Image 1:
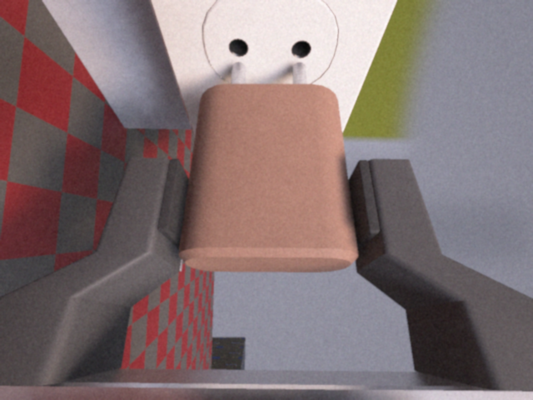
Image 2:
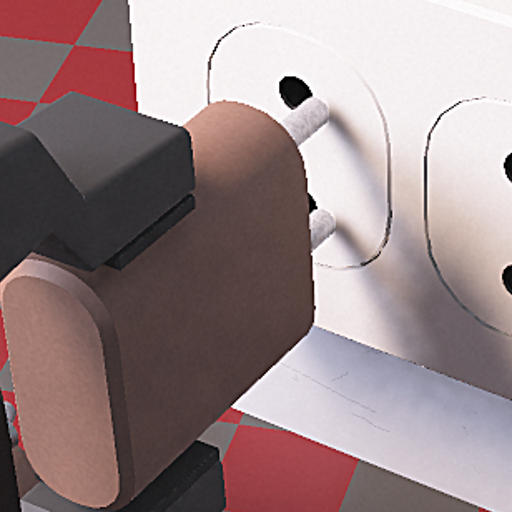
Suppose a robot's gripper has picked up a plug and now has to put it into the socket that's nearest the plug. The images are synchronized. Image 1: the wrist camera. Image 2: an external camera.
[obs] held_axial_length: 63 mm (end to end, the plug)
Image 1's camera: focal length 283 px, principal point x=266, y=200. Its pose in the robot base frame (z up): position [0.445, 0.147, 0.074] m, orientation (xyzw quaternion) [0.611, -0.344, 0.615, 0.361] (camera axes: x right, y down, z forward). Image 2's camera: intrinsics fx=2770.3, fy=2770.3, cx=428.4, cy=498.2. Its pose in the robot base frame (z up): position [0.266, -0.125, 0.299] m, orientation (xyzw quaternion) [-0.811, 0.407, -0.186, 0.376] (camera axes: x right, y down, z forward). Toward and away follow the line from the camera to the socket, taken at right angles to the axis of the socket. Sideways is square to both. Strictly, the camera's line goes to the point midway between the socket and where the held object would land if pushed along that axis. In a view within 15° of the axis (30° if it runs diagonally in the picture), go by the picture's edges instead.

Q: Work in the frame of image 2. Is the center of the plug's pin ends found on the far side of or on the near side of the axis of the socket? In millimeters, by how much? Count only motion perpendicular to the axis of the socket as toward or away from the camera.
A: Near side, 3.3 mm
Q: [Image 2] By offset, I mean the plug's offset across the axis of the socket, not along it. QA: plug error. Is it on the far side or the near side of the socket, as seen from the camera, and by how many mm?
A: Near side, 3.3 mm
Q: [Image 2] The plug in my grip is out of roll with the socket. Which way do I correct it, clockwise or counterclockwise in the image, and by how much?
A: Clockwise, by 2°.
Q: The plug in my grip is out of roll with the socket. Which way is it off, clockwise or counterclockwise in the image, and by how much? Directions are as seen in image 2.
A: Counterclockwise, by 2°.
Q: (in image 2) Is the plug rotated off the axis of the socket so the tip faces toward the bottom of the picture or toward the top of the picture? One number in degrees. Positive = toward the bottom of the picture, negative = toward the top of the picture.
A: -1
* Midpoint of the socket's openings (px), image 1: x=270, y=48
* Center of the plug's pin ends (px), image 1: x=269, y=66
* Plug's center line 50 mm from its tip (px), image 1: x=268, y=212
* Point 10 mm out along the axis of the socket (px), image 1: x=269, y=72
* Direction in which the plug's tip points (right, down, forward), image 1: [0.01, -0.91, 0.42]
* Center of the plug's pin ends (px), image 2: x=322, y=165
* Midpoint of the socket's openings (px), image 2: x=298, y=150
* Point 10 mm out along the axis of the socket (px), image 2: x=259, y=182
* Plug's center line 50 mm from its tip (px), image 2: x=118, y=344
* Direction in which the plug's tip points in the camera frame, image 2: [0.52, -0.56, 0.65]
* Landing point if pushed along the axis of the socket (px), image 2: x=327, y=160
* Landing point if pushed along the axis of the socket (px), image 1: x=269, y=63
